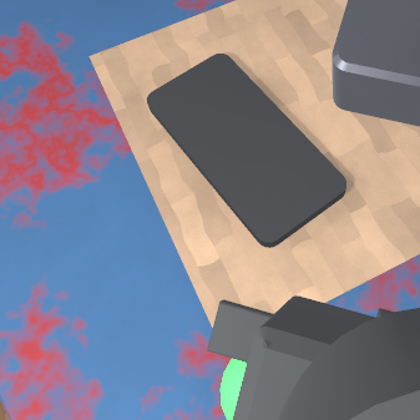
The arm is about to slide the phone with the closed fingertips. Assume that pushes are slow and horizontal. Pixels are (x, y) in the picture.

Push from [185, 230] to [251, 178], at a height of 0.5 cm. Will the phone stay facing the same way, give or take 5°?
No.
